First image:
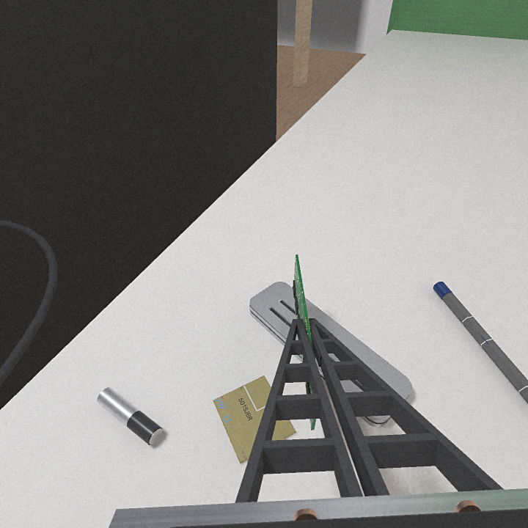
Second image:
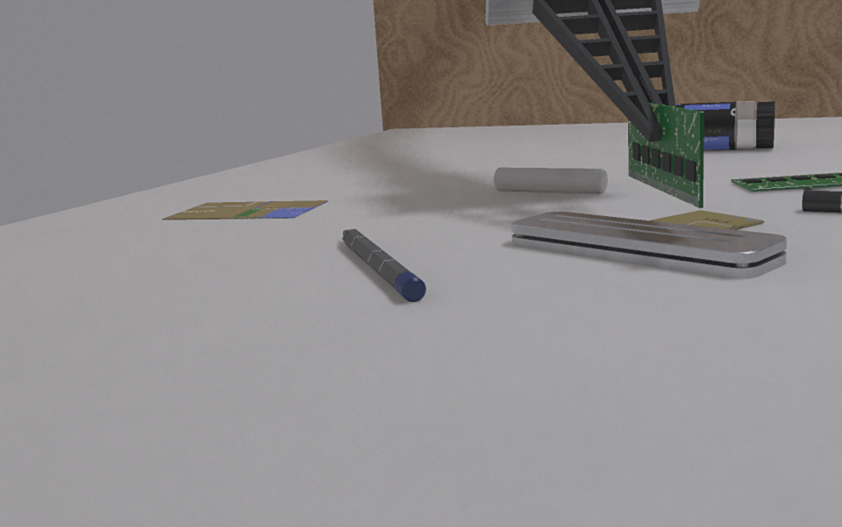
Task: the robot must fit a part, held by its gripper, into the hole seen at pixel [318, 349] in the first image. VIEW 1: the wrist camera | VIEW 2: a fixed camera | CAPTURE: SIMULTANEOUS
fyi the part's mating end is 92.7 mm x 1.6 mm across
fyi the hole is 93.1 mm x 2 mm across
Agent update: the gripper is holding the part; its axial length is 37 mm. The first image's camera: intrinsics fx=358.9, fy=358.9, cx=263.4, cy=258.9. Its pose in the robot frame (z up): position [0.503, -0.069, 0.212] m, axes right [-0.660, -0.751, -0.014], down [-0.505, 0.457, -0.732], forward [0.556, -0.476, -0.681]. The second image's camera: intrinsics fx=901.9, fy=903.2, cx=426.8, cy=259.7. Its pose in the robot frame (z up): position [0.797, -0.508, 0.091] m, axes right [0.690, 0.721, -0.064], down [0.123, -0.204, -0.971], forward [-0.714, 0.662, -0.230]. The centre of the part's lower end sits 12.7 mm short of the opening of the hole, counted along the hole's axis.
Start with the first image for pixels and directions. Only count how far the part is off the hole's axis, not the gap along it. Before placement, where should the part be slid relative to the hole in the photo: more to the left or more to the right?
It should be slid more to the right.
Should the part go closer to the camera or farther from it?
Farther
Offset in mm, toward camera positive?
12.0 mm
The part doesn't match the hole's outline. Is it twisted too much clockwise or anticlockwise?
clockwise
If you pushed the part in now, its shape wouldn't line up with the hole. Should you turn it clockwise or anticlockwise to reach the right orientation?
Turn it anticlockwise.
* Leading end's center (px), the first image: (301, 351)
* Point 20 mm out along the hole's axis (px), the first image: (321, 330)
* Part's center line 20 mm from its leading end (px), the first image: (303, 331)
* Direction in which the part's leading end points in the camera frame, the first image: [0.01, 0.73, 0.68]
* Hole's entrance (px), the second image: (640, 225)
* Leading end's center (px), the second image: (661, 190)
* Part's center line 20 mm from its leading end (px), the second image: (661, 145)
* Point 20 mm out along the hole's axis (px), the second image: (640, 179)
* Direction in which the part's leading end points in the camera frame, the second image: [0.06, 0.97, 0.23]
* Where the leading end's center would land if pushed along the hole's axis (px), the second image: (661, 218)
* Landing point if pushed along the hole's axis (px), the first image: (300, 362)
